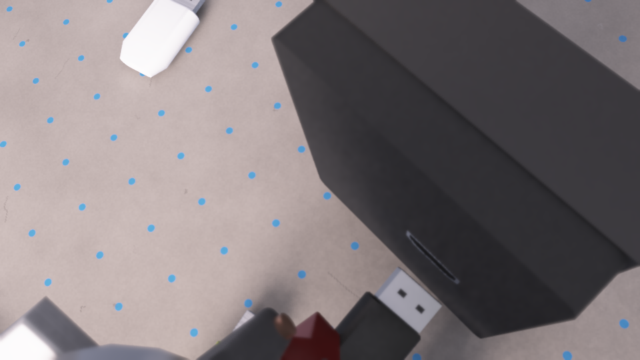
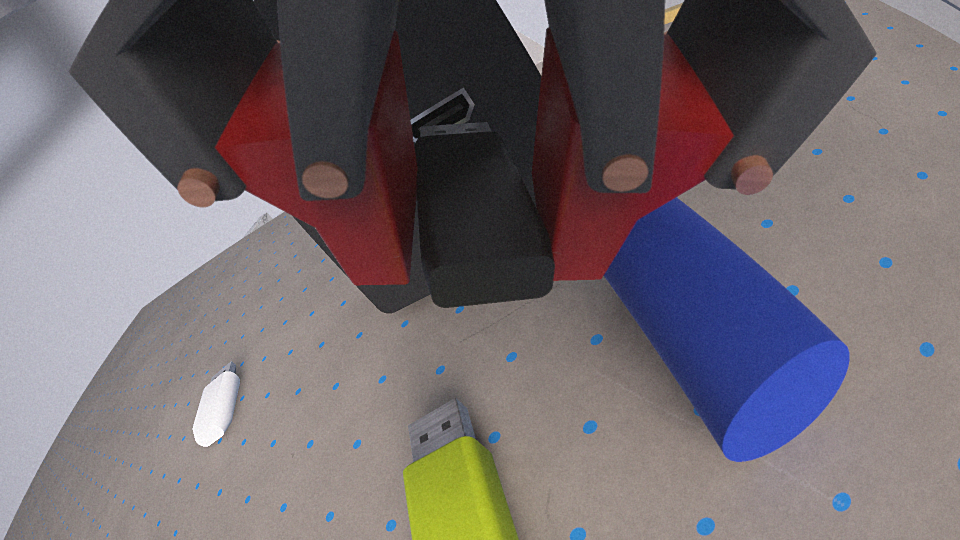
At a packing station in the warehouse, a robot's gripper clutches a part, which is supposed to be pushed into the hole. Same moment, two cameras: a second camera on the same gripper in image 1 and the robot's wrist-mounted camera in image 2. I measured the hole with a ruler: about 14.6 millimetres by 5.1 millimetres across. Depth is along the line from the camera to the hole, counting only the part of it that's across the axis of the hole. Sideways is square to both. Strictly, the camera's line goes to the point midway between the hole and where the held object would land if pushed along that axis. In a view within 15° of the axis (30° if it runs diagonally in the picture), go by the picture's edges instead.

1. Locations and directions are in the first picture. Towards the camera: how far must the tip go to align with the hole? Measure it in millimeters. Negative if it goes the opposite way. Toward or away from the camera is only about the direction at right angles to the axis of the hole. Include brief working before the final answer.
The first picture: tip at (418, 284), hole at (431, 258)
The second picture: tip at (454, 133), hole at (440, 119)
Let g be the gap along the axis, d the offset away from the first picture's camera, and s the offset downward in the first picture
s ≈ 2.3 mm
In the first picture it looks 6.7 mm out along the axis: 0.98 g + 0.19 d = 6.7
In the second picture it looks 2.4 mm out along the axis: 0.31 g + 0.72 d - 0.62 s = 2.4
Solving: g = 6.3 mm, d = 2.6 mm
Answer: 2.6
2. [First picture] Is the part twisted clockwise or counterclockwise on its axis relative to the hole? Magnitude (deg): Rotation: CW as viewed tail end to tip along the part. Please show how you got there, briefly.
Across its tip, its midline runs from (398, 266) to (438, 302)
Matched to the hole, that would run from (396, 265) to (442, 304)
So it's rolled about 30° clockwise
Answer: Clockwise, 30°
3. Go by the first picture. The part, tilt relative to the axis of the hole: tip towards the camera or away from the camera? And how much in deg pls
Towards, 5°
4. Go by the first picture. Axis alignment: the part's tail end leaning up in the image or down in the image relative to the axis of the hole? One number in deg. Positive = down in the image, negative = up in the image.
6
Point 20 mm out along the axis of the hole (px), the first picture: (371, 317)
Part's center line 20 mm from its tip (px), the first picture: (365, 349)
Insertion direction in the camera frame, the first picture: [0.73, -0.67, 0.14]
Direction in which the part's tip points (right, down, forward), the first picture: [0.65, -0.75, 0.08]
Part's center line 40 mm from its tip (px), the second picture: (481, 238)
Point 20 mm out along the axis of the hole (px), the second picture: (433, 152)
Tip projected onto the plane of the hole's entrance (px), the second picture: (455, 124)
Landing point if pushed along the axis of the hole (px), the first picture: (437, 266)
